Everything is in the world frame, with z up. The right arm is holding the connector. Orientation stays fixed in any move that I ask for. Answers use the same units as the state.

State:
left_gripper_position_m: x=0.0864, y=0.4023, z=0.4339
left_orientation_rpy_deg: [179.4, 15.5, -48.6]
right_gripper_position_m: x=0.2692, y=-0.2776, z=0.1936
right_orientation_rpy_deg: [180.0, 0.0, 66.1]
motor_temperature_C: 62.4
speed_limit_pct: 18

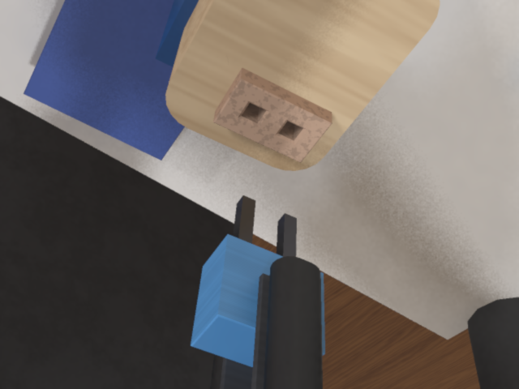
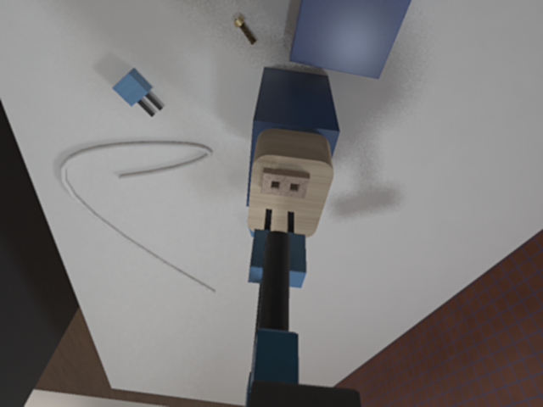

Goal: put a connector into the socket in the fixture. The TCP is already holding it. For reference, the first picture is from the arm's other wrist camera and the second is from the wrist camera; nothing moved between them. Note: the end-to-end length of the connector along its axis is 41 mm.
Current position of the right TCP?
x=0.2692, y=-0.2776, z=0.1936
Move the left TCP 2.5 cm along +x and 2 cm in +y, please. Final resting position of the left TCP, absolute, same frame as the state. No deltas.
x=0.1114, y=0.4223, z=0.4339
